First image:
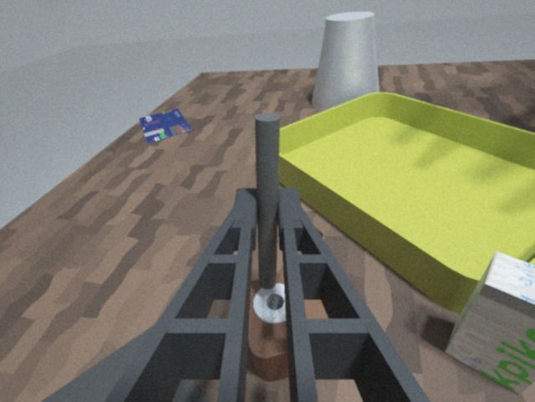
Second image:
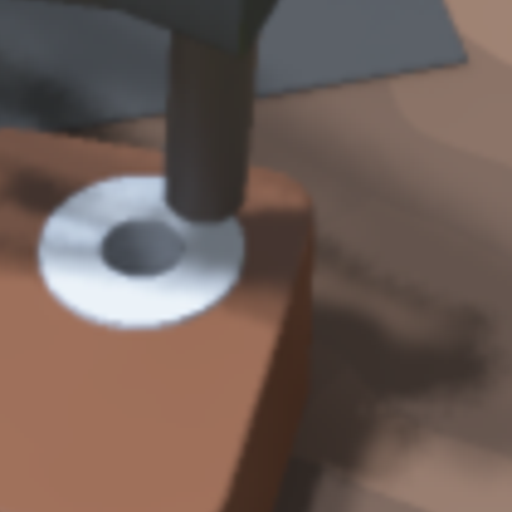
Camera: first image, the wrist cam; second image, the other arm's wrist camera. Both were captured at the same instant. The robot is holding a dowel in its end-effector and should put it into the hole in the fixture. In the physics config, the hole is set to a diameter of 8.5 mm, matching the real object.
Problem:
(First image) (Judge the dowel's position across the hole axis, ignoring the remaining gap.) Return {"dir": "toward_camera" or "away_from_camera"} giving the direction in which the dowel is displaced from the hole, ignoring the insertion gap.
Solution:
{"dir": "away_from_camera"}
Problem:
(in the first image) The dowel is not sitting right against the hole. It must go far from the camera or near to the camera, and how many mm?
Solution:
Near to the camera, by 5.9 mm.
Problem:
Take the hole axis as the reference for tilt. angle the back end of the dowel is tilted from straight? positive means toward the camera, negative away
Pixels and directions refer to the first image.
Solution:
-5°
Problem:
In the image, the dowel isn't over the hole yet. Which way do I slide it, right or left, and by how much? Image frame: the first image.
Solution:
Right, 2.0 mm
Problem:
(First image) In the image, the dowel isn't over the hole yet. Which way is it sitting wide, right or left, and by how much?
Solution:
Left, 2.0 mm
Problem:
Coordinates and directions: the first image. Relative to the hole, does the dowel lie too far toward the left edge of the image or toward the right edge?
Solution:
It lies too far toward the left edge.
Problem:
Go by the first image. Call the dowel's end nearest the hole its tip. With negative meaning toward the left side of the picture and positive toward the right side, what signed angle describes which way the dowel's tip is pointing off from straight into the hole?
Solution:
-7°
